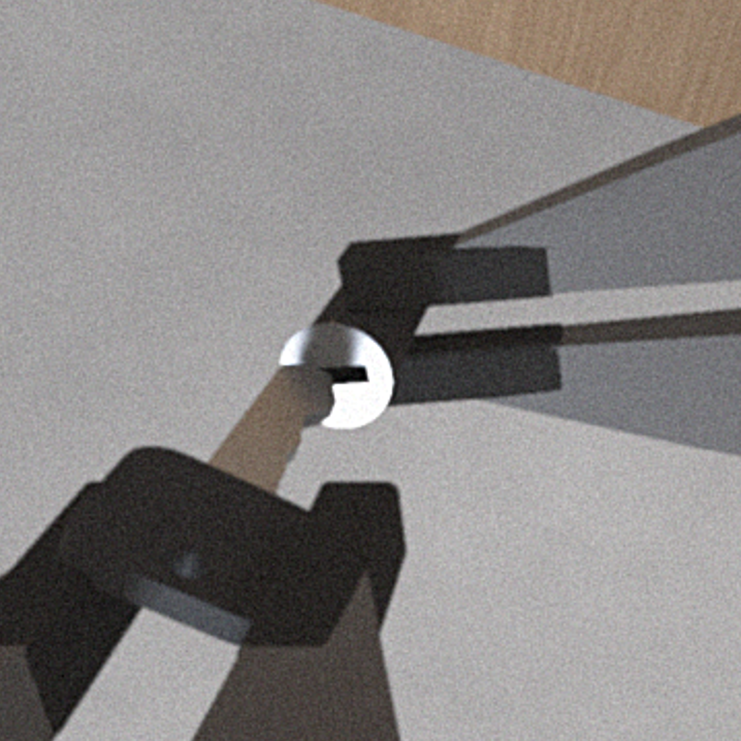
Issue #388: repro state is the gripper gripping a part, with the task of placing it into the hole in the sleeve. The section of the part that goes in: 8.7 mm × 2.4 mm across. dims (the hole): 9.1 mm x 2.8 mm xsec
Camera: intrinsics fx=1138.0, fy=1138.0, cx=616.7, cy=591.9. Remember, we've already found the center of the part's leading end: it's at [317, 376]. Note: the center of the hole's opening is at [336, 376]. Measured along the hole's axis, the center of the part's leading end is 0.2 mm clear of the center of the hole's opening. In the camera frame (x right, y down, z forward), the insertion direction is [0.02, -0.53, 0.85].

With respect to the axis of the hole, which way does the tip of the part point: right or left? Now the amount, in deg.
Right, 1 degree
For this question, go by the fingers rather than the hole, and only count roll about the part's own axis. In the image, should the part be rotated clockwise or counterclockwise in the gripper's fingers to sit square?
counterclockwise
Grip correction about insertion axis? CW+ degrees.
-29°
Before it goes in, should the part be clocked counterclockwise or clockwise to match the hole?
counterclockwise
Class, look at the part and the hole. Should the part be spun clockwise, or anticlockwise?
anticlockwise
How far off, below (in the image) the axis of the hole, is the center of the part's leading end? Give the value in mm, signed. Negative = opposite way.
0.0
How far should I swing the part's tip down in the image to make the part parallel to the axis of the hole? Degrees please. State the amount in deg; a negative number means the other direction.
0
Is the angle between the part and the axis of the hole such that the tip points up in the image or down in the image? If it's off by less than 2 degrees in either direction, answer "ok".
ok
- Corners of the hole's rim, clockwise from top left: [300, 368], [367, 363], [371, 383], [305, 388]
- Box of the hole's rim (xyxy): [300, 363, 371, 388]
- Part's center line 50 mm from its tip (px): [188, 566]
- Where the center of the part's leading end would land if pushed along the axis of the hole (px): [317, 376]
